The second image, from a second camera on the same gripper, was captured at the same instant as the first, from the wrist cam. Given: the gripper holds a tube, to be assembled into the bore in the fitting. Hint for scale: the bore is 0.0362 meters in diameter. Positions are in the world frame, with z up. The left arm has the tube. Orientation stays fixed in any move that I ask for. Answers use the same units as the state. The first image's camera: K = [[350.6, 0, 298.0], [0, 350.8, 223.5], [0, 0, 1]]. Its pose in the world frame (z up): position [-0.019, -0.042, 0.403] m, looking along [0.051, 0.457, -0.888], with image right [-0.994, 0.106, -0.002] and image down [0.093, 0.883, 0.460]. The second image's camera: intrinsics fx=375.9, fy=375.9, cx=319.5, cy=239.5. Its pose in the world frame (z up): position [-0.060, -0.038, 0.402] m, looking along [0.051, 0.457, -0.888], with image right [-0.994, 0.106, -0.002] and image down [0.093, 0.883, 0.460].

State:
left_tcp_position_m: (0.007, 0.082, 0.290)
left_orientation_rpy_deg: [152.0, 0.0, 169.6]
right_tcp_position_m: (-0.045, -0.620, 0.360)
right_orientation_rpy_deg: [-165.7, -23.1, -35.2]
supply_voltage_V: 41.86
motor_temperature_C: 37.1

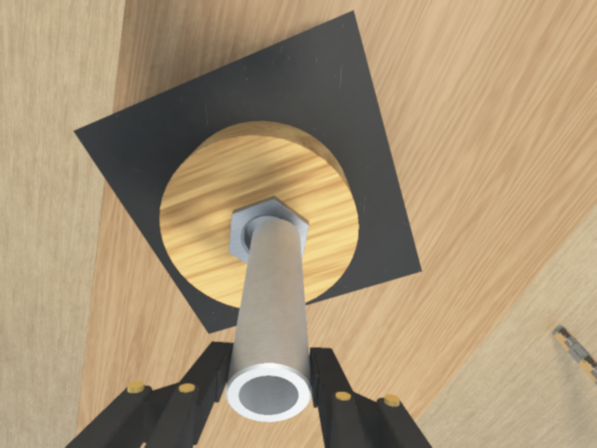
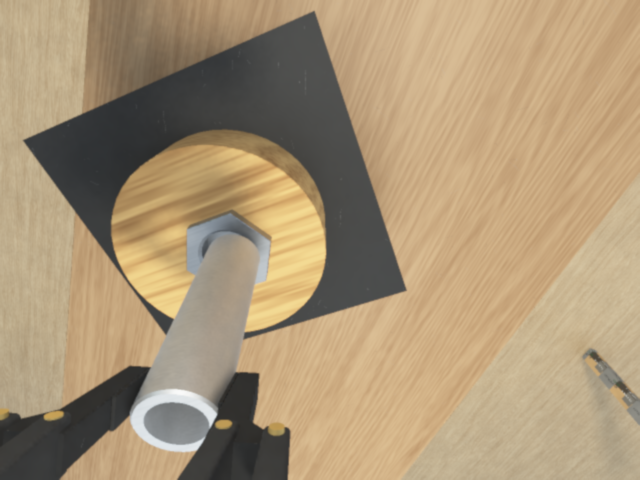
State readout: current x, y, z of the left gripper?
(0.007, 0.082, 0.290)

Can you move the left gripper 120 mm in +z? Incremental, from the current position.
(0.000, 0.000, 0.120)

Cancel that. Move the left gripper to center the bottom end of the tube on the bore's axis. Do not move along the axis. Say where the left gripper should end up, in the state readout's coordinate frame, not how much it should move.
(0.014, 0.086, 0.290)
